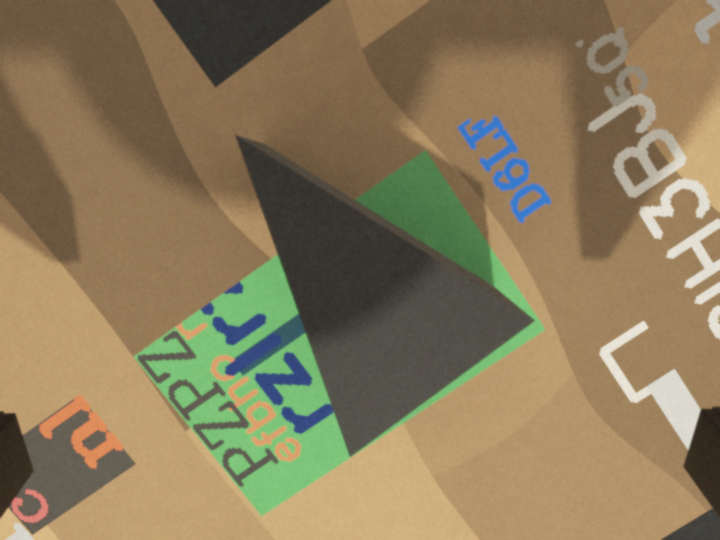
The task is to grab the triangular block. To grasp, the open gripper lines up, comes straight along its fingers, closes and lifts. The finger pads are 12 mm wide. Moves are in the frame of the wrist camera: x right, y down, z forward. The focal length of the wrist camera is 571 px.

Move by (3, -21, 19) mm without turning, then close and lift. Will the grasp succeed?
Yes
